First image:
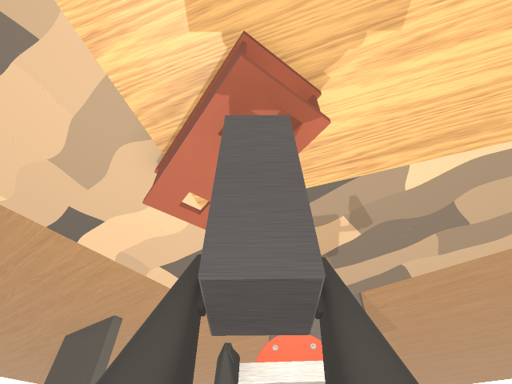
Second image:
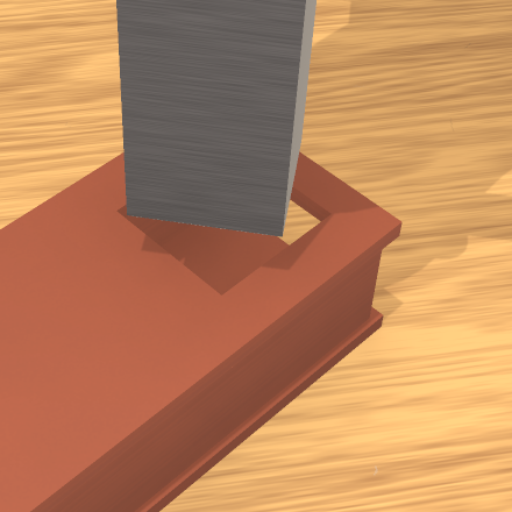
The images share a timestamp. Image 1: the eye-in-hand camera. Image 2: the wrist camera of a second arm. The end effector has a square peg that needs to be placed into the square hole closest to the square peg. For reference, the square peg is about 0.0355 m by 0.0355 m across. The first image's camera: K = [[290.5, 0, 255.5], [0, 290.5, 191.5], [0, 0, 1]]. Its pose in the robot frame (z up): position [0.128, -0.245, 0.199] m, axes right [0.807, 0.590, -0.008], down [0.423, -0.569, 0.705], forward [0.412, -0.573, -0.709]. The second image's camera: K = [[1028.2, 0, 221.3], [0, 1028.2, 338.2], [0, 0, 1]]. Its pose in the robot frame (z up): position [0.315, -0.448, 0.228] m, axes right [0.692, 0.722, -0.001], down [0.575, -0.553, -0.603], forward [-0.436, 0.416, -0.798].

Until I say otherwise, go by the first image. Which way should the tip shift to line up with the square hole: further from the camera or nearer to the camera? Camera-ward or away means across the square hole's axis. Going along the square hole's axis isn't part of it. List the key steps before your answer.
The first image: tip at (257, 142), square hole at (259, 128)
The second image: tip at (217, 179), square hole at (223, 212)
Let g be the gap along the axis, d the offset away from the first image's camera, and s the offset to the right in the first image
s ≈ -1.2 mm
In the first image it looks 8.1 mm out along the axis: 0.54 g + 0.84 d + 0.01 s = 8.1
In the second image it looks 7.8 mm out along the axis: 0.7 g - 0.71 d - 0.12 s = 7.8
Solving: g = 12.5 mm, d = 1.6 mm
Answer: nearer
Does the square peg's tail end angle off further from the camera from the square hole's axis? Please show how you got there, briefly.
If it were straight, the square peg would be seen about 35° from end-on
It's seen about 30° from end-on
Its tail end leans 35 - 30 = 5° nearer to the camera, so its tip points further from the camera
Answer: no
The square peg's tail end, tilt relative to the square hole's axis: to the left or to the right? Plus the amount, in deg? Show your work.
Tip at (257, 142)
50 mm back along its center line: (258, 197)
If it were straight, that would be at (256, 205)
The difference has a component of 1.7 px to the right
At about 2.15 px/mm, that's 1.7 / 2.15 = 0.8 mm
Its tail end leans asin(0.8 / 50) = 1° that way, so its tip points to the left
Answer: right, 1°
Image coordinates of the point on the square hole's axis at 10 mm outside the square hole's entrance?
(259, 138)
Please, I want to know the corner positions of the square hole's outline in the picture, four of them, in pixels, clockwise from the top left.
(252, 88), (302, 123), (265, 161), (217, 134)
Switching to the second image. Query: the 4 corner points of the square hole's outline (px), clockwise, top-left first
(116, 210), (225, 139), (331, 213), (221, 295)
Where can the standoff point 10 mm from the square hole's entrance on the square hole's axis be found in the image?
(223, 183)
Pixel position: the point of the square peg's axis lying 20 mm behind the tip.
(220, 108)
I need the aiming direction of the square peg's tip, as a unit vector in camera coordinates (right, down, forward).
[-0.03, 0.67, 0.74]
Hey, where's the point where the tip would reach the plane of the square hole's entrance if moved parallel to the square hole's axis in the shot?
(218, 216)
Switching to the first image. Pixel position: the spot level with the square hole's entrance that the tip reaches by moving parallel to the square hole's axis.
(257, 130)
